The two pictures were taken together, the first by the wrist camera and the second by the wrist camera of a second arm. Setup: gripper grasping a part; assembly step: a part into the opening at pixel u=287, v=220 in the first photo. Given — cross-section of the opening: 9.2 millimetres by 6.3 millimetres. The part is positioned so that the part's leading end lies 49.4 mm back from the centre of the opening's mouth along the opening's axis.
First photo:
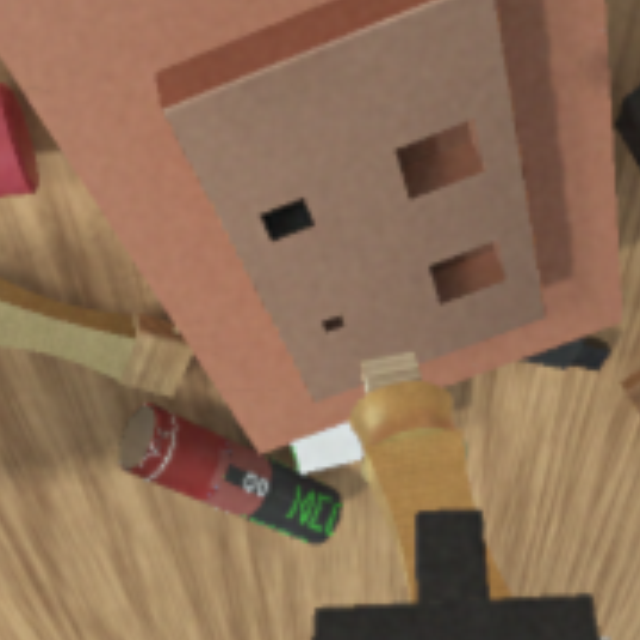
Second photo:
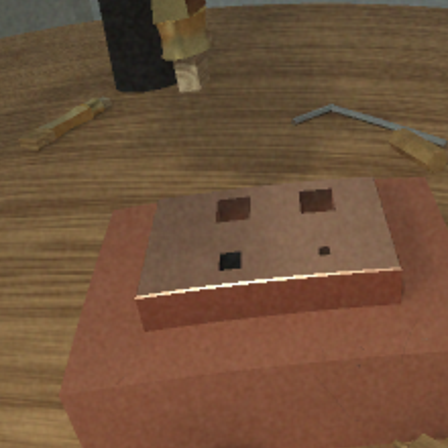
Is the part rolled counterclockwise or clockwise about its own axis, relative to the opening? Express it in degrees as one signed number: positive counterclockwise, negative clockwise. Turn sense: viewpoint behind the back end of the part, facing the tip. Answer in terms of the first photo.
-12.3
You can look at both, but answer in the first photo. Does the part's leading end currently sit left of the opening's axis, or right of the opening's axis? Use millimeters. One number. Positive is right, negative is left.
10.0
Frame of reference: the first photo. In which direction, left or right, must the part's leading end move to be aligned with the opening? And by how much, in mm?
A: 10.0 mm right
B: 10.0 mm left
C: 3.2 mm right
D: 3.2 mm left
B
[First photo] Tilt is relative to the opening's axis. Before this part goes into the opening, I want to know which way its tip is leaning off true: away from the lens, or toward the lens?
Away from the lens
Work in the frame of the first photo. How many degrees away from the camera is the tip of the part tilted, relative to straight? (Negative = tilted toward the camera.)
3.1°
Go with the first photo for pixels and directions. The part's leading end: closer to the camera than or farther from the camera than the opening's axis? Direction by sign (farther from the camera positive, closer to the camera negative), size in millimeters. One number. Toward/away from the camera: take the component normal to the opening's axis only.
-4.5
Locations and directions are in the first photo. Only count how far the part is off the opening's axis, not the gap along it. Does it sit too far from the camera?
No.
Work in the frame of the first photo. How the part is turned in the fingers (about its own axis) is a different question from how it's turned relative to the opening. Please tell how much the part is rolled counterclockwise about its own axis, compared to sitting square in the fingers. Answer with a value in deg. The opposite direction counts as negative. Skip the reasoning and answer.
0.9
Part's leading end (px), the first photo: (388, 369)
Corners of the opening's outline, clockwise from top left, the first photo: (258, 214), (303, 197), (315, 225), (271, 242)
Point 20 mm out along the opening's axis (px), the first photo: (304, 288)
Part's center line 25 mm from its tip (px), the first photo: (421, 483)
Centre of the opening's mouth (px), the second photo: (230, 260)
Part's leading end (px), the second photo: (195, 85)
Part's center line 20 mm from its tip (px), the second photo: (180, 14)
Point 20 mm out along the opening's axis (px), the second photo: (220, 198)
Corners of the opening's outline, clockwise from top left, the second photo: (219, 253), (241, 251), (241, 268), (218, 271)
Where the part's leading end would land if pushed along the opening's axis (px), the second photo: (220, 243)
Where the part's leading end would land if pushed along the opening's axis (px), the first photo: (332, 184)
